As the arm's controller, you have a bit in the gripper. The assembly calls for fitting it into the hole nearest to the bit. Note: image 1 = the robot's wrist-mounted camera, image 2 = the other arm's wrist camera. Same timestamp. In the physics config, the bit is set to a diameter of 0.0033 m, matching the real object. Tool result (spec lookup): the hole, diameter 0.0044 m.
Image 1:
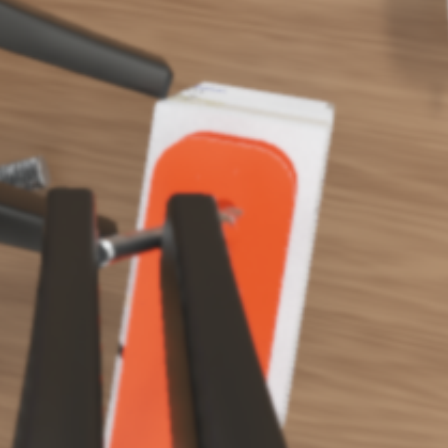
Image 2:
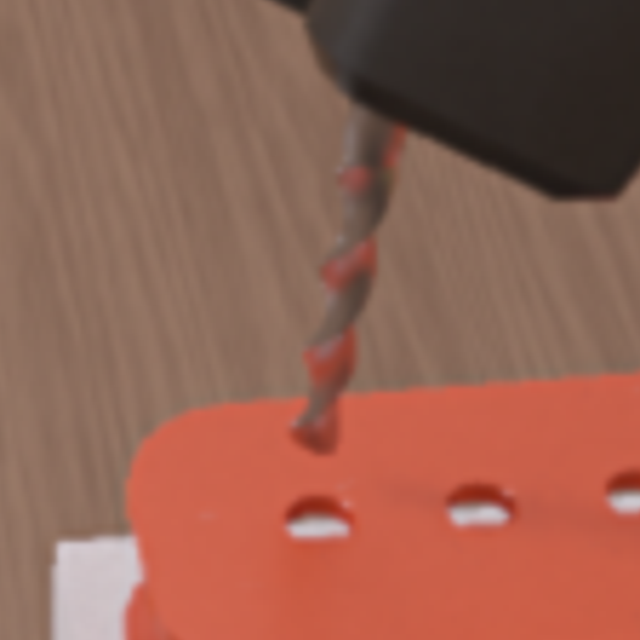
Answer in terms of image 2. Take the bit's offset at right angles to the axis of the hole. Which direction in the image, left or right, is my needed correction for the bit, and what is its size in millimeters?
Right, 1.1 mm
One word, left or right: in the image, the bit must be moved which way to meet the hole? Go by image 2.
right
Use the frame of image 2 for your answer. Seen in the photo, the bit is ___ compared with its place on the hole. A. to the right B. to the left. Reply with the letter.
B
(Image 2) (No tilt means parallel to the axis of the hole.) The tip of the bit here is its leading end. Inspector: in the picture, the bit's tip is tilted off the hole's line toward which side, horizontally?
Left
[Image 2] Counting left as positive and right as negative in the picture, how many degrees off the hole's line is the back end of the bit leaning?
-3°
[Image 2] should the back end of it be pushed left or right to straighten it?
left
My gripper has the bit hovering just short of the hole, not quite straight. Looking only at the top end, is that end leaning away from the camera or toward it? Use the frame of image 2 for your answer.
Toward the camera.
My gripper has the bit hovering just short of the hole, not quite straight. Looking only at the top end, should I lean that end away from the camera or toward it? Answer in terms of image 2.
Away from the camera.
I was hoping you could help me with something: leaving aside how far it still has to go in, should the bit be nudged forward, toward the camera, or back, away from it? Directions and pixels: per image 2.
forward
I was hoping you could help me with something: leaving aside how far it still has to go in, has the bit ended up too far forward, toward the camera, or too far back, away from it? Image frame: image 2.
back
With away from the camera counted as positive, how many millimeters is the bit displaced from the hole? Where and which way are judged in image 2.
2.1 mm
